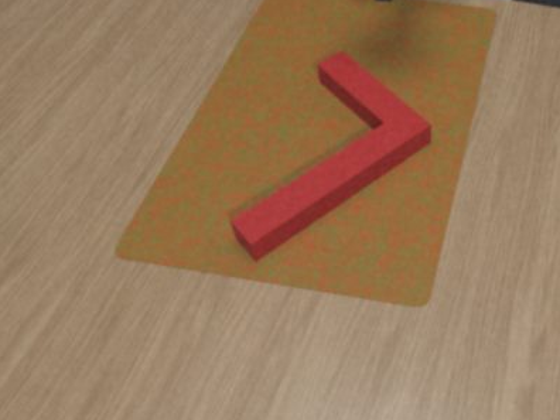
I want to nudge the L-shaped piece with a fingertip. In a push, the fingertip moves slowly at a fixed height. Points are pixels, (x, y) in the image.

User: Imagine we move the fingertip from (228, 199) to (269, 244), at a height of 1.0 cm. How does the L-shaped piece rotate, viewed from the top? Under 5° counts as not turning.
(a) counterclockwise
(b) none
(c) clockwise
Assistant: a
